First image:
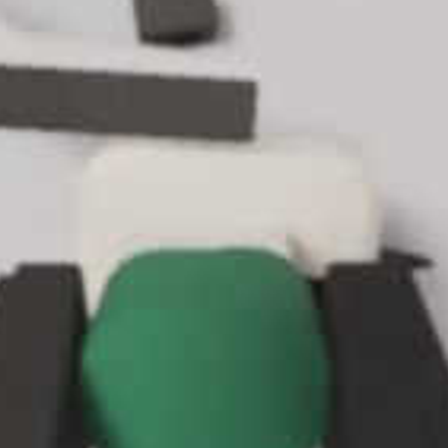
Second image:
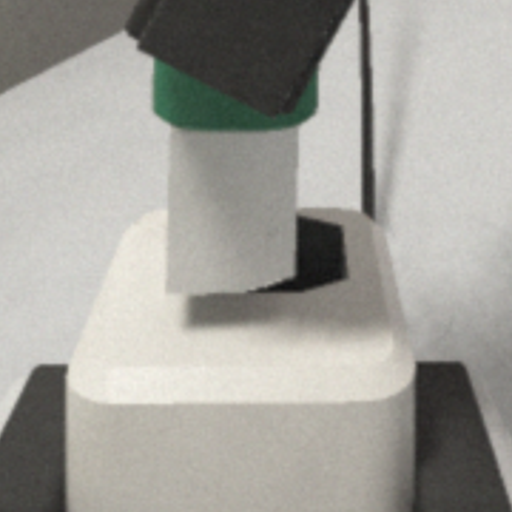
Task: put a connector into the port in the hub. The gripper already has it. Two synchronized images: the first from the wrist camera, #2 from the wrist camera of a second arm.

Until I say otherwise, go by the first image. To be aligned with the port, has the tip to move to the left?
no
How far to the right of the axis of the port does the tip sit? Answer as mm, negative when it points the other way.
-5.9
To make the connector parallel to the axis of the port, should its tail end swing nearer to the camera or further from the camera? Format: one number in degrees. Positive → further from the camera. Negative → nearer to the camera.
-1
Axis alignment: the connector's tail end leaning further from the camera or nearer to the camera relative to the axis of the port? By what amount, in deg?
further, 1 degree
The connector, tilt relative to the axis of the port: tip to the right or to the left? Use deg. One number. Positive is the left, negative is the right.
-1
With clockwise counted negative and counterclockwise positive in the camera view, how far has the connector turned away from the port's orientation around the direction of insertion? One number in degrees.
+5°
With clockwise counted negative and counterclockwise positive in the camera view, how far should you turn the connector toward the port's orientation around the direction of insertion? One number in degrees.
-5°
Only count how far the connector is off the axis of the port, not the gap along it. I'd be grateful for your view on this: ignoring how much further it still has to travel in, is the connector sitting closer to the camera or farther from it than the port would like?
closer
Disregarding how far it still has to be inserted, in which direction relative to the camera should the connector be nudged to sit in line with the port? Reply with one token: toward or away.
away
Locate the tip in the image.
(205, 280)
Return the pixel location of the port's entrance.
(266, 323)
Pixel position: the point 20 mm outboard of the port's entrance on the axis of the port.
(283, 385)
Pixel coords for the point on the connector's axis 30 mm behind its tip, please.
(205, 384)
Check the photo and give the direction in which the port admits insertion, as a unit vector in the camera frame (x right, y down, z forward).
[-0.03, -0.29, 0.96]
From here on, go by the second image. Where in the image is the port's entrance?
(289, 250)
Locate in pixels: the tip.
(230, 248)
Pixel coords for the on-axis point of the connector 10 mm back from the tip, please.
(233, 148)
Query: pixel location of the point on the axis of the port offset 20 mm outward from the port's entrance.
(290, 67)
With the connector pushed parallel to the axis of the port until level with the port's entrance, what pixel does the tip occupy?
(230, 287)
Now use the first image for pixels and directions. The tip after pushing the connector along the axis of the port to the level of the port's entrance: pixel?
(204, 271)
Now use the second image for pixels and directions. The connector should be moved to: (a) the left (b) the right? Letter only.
b
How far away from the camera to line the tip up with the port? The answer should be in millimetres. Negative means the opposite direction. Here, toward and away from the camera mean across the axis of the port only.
7.3
